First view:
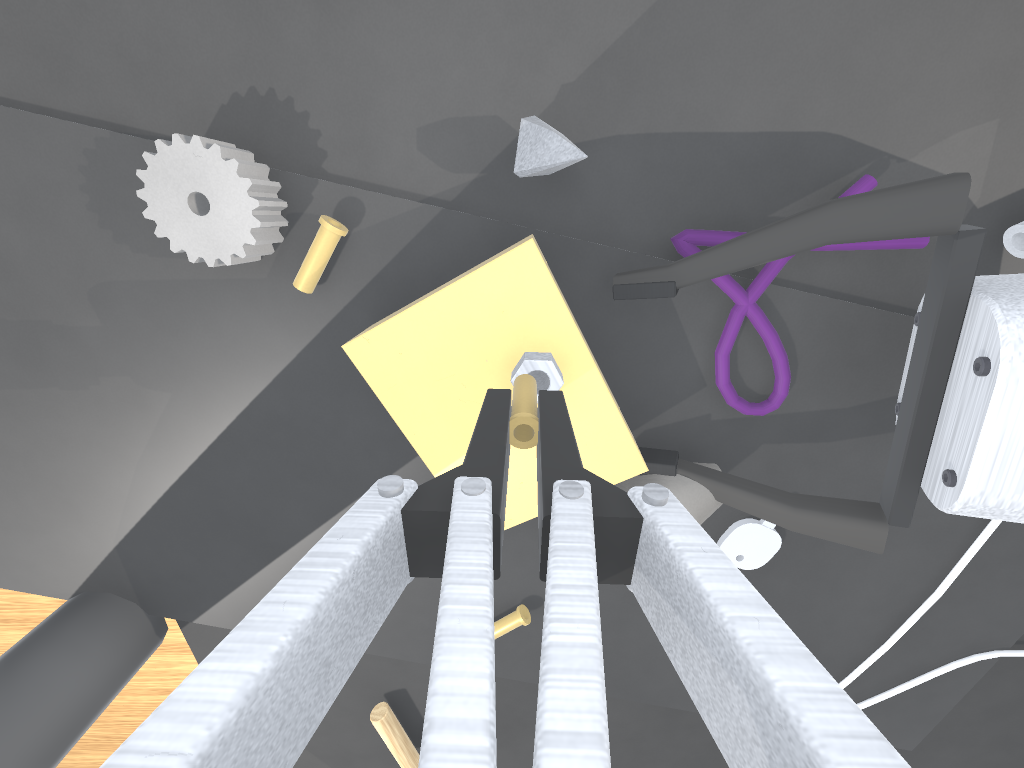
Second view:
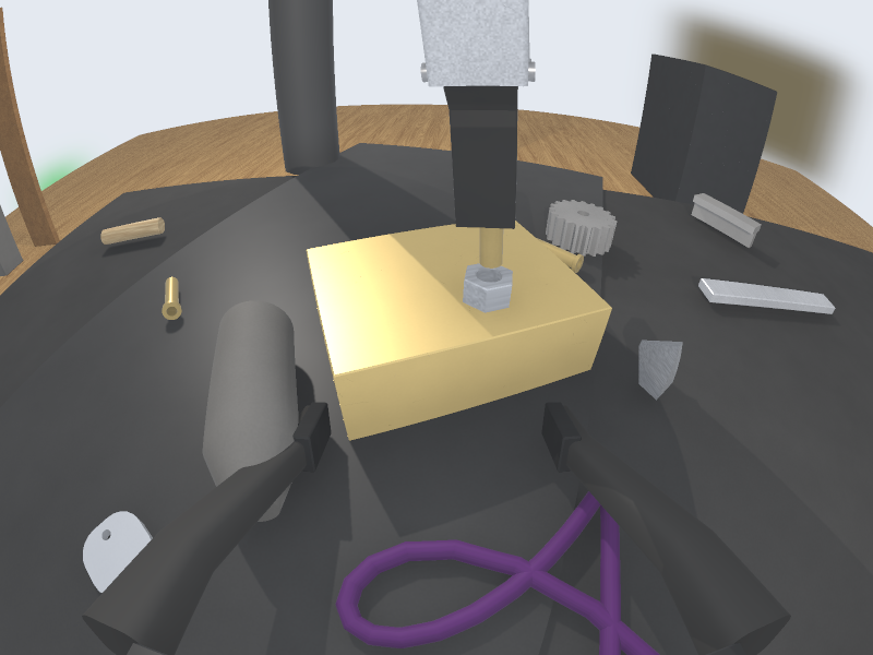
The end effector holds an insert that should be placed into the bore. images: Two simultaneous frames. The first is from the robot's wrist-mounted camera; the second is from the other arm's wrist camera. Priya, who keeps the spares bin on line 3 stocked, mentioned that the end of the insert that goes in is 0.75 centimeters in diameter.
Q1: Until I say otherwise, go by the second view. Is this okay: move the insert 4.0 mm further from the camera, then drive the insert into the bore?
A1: Not yet. That move goes the wrong way. Tilt the insert's tail end 4° to the right, pivoting on its tip. Shift the insert 4.0 mm nearer to the camera. Then guide it straight in.
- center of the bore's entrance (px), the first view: (537, 382)
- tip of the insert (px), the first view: (525, 384)
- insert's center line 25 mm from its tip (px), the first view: (524, 425)
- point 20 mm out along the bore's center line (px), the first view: (537, 408)
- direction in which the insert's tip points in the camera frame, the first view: [0.03, -0.44, 0.90]
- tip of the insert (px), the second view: (491, 262)
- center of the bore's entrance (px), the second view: (489, 274)
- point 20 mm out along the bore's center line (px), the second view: (494, 218)
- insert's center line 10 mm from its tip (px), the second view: (491, 235)
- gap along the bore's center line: 2.3 mm
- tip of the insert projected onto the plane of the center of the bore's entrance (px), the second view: (490, 268)
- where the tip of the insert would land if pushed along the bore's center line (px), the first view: (525, 381)
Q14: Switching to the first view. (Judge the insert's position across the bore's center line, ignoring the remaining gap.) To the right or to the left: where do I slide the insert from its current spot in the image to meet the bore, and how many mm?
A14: To the right, 3.9 mm
